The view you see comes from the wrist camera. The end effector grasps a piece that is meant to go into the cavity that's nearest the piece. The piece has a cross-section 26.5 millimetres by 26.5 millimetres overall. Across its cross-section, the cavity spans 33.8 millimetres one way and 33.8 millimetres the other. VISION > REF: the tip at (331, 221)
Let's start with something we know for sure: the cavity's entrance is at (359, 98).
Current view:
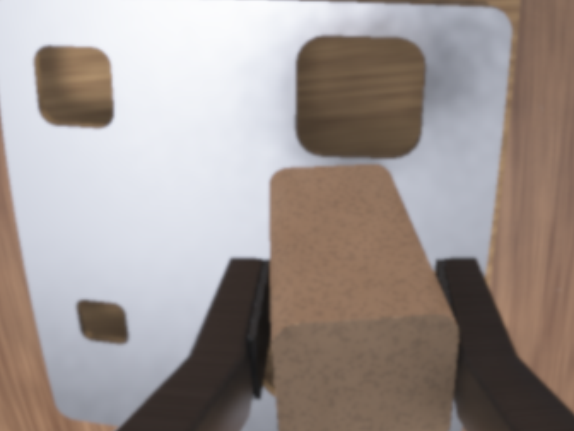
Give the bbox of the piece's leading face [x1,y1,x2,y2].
[267, 162, 392, 276]

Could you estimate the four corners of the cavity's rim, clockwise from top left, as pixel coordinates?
(295, 34), (427, 38), (420, 159), (294, 156)

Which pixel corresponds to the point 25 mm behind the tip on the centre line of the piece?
(343, 280)

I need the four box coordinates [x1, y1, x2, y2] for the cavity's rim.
[294, 34, 427, 159]

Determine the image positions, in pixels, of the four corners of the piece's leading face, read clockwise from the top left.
(267, 167), (392, 162), (390, 270), (273, 276)

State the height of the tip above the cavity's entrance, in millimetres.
40

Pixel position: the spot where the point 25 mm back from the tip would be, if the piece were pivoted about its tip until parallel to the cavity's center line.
(327, 284)

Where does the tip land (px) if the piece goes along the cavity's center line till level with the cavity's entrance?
(335, 151)

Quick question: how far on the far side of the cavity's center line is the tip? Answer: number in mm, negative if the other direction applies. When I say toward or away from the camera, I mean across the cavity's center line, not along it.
15

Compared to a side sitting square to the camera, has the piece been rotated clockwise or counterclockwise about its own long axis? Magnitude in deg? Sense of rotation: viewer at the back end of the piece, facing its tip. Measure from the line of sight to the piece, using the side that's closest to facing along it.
9° clockwise

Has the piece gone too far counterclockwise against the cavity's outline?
Yes

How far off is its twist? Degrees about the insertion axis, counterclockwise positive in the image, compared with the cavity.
+2

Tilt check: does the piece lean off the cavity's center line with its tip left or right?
left

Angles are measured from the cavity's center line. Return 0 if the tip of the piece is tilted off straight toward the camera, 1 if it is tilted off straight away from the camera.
1
